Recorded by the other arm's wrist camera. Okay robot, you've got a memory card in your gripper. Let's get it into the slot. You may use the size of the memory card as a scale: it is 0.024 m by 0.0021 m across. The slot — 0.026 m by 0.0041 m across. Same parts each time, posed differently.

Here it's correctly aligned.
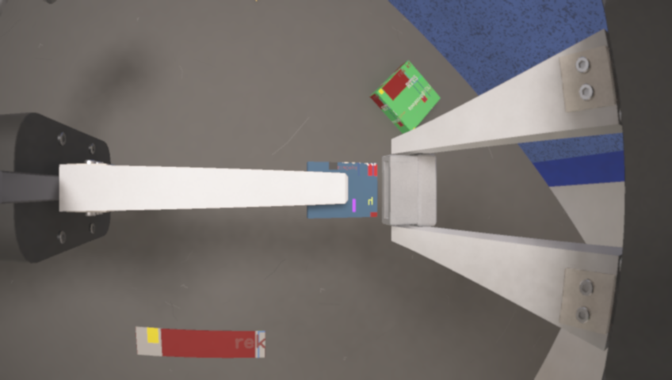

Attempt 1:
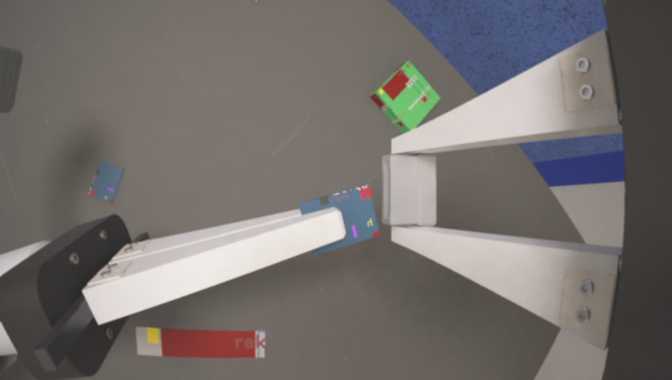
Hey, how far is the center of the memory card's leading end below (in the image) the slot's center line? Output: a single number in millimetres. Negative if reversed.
9.0

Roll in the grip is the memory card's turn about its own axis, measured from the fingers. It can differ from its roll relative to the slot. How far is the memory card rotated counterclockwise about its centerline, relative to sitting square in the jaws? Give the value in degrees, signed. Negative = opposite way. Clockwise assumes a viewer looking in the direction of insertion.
4

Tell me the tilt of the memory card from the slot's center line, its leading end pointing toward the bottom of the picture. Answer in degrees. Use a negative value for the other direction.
-15

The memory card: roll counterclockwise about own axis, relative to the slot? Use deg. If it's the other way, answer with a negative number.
-5
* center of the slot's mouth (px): (386, 189)
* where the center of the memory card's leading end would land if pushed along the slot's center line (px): (385, 209)
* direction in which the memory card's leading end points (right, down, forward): [0.95, -0.26, 0.16]

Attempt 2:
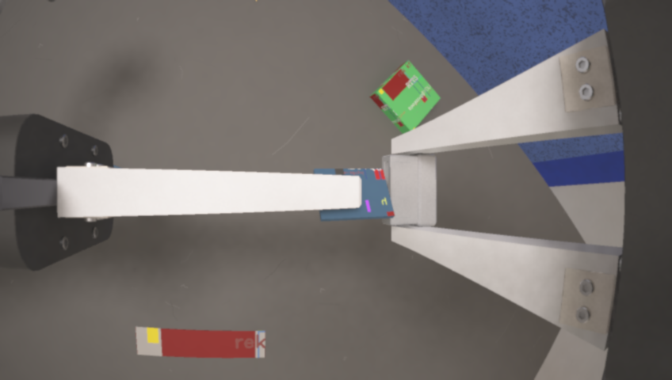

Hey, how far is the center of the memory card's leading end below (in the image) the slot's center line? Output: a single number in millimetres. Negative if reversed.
1.1

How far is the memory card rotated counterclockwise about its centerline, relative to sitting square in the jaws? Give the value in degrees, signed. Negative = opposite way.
31

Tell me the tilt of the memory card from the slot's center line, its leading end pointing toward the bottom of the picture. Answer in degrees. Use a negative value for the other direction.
-1

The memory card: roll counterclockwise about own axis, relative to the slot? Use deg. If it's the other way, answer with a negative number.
31
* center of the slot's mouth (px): (386, 189)
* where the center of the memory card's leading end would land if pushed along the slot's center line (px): (391, 192)
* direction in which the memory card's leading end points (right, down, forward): [0.96, -0.02, 0.27]

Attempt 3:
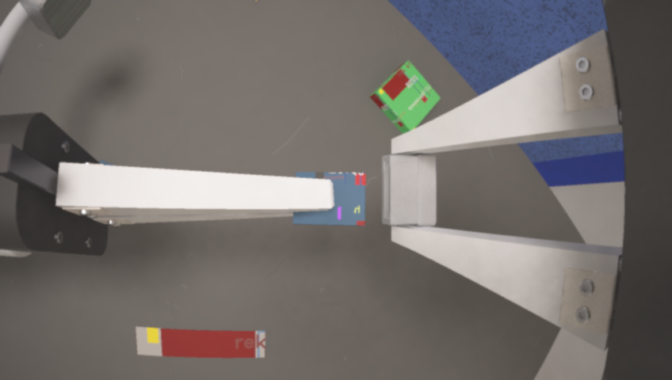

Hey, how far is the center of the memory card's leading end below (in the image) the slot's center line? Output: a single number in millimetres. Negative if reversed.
4.2

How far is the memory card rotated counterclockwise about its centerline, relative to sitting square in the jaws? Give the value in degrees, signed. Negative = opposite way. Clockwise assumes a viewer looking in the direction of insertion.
2

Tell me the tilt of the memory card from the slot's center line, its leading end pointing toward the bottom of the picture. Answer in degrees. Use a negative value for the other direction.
1

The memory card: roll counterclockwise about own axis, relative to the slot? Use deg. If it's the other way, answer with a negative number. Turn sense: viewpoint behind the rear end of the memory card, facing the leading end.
14
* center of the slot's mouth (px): (386, 189)
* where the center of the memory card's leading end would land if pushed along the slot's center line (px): (386, 199)
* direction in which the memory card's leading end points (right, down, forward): [1.00, 0.02, -0.09]
